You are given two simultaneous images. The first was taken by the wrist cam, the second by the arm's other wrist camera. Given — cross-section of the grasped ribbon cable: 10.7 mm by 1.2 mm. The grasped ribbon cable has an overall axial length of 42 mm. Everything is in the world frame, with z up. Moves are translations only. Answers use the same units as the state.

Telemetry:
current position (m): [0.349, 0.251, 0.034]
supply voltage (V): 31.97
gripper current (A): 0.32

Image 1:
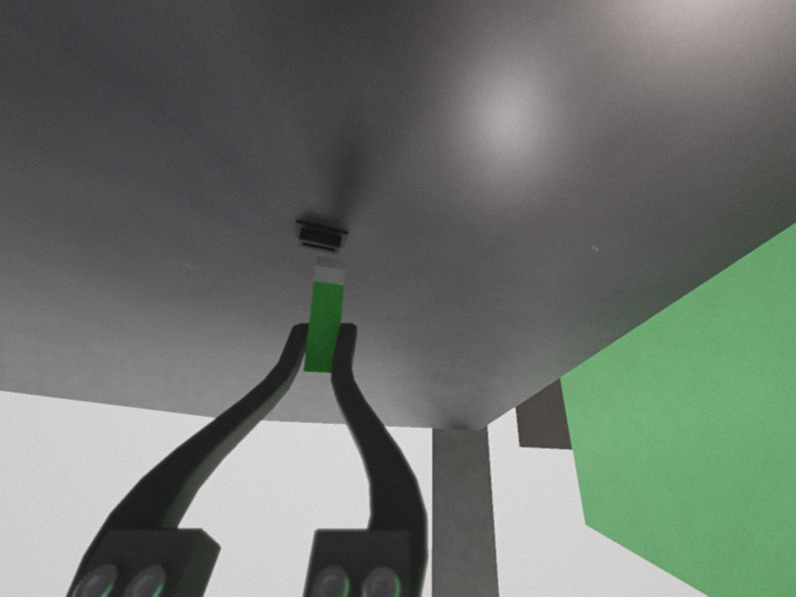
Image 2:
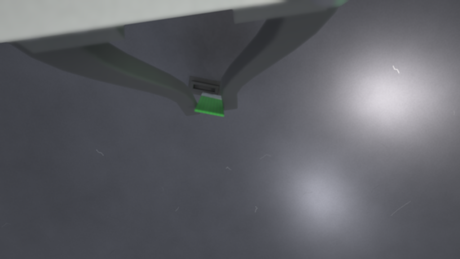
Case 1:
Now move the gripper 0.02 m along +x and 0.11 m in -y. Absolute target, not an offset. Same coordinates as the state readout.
[0.369, 0.141, 0.034]
